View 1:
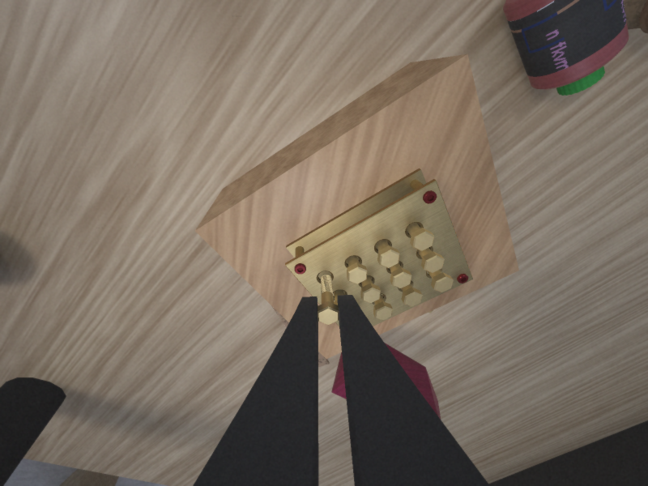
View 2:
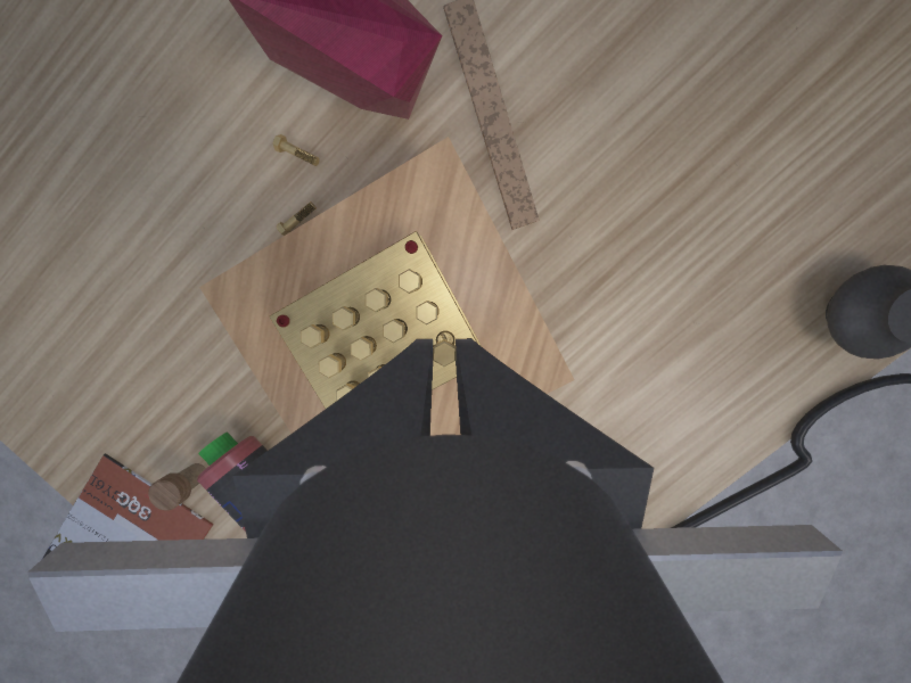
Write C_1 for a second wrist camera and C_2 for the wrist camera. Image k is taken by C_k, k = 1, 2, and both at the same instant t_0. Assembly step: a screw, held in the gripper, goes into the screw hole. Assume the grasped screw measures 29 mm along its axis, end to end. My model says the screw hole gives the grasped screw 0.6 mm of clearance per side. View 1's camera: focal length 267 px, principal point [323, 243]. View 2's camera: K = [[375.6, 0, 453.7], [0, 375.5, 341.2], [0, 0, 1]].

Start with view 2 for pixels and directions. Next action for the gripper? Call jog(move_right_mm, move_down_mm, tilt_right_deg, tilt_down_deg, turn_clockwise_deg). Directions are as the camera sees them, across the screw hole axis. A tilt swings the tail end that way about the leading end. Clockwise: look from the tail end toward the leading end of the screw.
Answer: jog(0.6, 0.5, -4, -4, 0)

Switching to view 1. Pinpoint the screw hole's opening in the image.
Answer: [325, 277]

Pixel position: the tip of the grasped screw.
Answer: [326, 278]

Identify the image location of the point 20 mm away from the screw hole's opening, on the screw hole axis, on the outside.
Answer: [329, 304]

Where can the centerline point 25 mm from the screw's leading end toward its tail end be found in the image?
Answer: [327, 311]

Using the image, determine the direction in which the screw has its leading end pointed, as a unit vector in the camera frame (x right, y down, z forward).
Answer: [-0.02, -0.46, 0.89]

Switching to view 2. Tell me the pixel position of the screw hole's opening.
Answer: [445, 340]

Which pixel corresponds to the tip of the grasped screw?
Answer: [444, 339]

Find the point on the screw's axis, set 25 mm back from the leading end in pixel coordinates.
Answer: [444, 352]

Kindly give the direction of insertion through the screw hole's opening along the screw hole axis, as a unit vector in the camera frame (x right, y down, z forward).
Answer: [0.04, -0.15, 0.99]

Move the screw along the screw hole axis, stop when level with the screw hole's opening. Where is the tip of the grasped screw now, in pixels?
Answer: [444, 339]

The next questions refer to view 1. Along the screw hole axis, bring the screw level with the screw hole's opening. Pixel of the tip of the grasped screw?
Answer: [326, 278]

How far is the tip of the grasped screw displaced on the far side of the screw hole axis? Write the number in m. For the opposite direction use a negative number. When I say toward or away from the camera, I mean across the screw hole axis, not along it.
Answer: 0.0006

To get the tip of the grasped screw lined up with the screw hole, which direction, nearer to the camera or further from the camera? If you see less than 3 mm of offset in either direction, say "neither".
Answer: neither
